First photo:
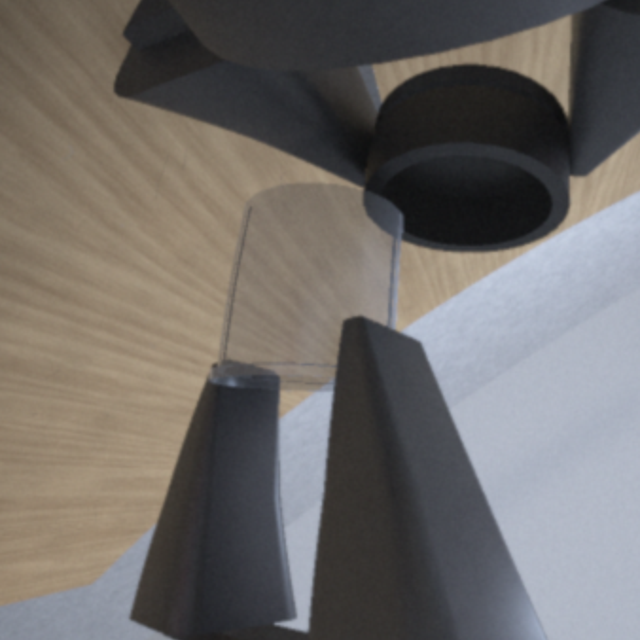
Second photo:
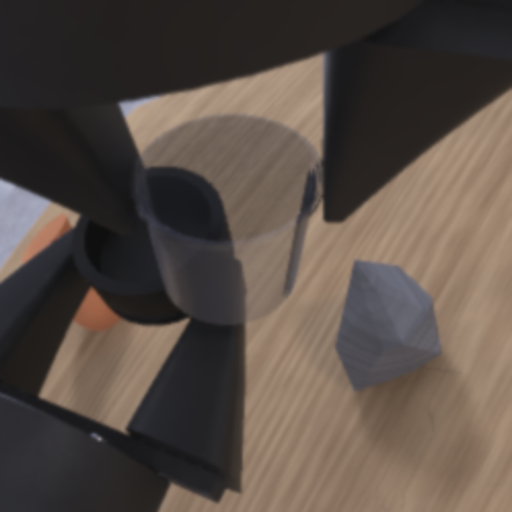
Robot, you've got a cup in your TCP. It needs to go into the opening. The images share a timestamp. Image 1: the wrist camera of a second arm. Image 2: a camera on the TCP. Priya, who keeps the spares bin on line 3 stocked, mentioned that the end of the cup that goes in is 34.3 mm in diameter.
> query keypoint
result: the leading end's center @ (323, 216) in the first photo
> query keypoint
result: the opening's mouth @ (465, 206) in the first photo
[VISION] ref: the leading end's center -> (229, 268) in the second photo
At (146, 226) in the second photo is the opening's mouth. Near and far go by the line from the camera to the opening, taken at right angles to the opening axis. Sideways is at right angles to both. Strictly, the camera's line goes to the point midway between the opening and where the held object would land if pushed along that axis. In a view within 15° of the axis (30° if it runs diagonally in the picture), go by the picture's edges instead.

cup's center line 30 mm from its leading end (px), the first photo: (306, 354)
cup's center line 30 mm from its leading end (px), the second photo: (228, 191)
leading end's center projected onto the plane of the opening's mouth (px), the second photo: (231, 273)
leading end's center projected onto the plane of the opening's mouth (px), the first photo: (325, 204)
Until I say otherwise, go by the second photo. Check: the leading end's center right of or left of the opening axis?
right
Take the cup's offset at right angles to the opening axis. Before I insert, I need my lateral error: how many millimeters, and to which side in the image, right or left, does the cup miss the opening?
16 mm, right
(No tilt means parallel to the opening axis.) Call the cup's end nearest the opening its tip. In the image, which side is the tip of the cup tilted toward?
Left
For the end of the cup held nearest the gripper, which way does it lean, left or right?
right
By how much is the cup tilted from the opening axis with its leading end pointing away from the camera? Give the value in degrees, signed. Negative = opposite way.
-4
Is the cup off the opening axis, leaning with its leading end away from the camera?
no
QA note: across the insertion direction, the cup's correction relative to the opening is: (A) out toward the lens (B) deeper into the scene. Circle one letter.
B
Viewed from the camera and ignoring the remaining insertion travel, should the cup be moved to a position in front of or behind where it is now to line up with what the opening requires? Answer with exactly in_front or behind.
behind
